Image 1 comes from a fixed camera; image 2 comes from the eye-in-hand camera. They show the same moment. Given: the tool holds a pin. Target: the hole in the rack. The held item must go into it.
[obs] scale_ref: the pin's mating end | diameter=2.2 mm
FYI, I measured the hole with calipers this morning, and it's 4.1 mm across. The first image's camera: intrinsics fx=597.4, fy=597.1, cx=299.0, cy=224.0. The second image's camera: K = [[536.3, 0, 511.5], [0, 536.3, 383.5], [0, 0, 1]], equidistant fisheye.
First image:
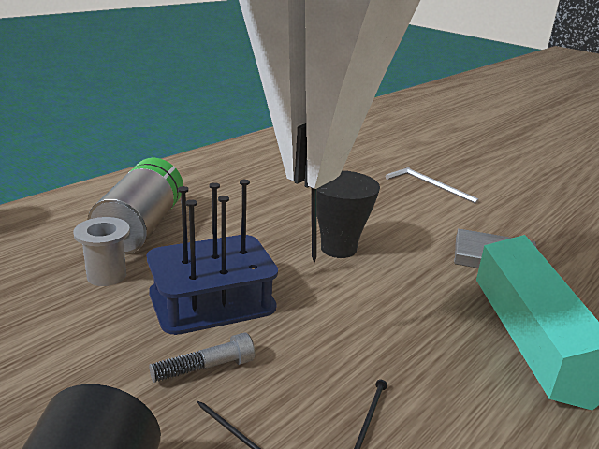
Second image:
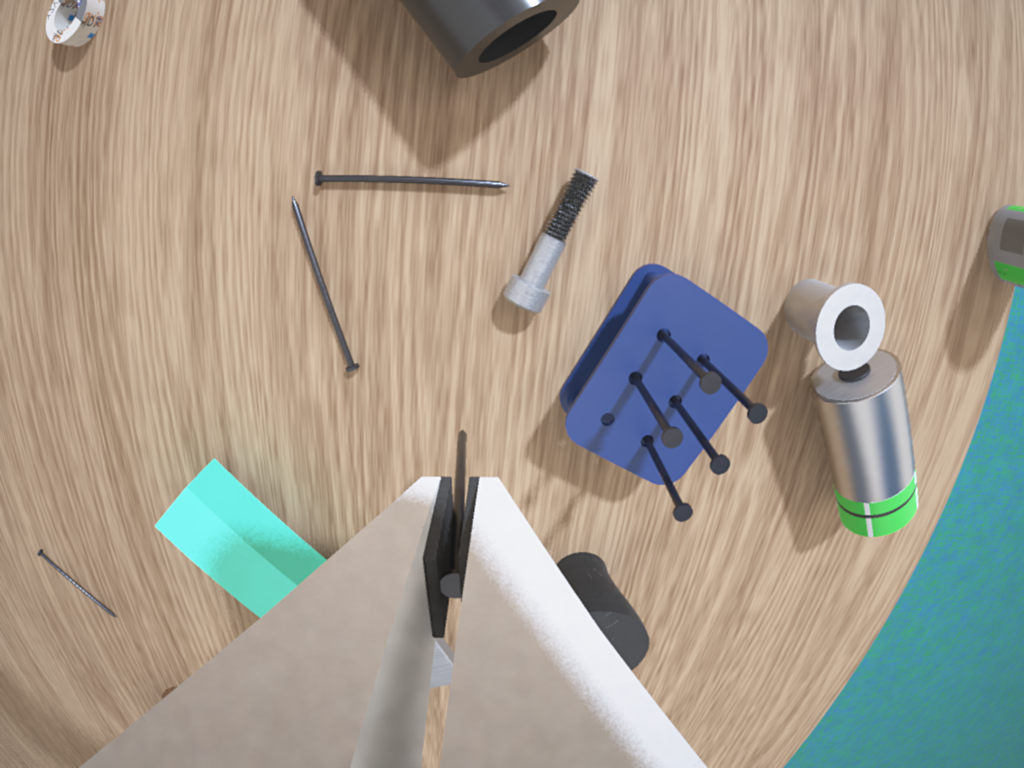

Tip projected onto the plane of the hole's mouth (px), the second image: (469, 396)
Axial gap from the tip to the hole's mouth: 21.5 mm
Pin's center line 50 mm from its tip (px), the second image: (457, 555)
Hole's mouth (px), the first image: (253, 266)
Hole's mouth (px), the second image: (607, 419)

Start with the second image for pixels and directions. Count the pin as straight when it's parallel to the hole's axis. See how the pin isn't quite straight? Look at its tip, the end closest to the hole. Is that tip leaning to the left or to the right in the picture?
Left

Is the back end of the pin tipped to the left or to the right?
right

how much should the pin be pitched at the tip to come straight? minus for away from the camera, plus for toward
+2°

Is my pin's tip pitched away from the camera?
Yes.

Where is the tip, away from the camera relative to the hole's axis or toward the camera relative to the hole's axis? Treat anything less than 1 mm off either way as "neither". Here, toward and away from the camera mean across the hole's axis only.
Toward

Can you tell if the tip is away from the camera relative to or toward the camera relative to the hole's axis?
Toward
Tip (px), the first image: (314, 263)
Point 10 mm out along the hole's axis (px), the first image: (253, 248)
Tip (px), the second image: (462, 429)
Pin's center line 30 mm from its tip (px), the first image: (313, 196)
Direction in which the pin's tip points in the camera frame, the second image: [-0.07, -0.31, 0.95]
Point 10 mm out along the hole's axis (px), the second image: (613, 434)
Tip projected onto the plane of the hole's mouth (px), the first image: (310, 305)
